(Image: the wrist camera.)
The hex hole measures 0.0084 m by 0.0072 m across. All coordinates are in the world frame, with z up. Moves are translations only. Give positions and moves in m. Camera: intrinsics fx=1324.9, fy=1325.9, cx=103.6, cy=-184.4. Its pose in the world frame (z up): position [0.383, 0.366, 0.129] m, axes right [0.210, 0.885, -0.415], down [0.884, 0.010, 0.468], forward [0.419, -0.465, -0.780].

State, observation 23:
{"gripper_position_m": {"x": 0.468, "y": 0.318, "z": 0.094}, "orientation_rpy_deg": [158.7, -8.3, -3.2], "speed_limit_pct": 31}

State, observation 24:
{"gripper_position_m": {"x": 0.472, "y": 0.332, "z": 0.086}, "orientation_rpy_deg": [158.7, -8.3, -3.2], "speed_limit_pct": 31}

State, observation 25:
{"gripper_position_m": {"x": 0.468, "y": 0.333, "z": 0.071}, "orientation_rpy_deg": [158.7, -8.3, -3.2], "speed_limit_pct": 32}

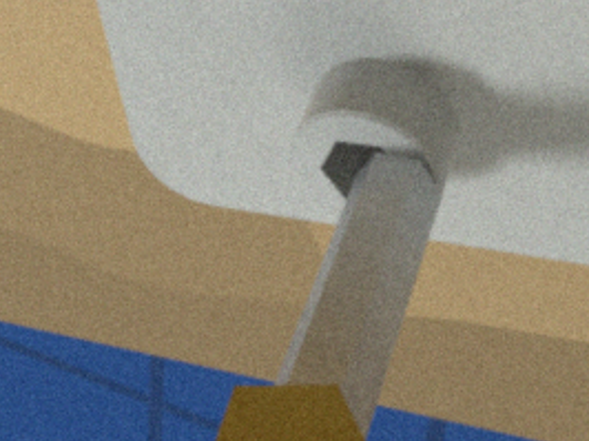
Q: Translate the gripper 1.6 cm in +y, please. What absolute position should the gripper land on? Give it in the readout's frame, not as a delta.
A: {"x": 0.468, "y": 0.349, "z": 0.071}
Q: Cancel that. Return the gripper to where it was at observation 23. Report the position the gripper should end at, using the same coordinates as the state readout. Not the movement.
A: {"x": 0.468, "y": 0.318, "z": 0.094}
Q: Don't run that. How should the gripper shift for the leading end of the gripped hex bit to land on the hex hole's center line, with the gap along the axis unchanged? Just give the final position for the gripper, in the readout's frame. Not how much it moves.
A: {"x": 0.468, "y": 0.330, "z": 0.071}
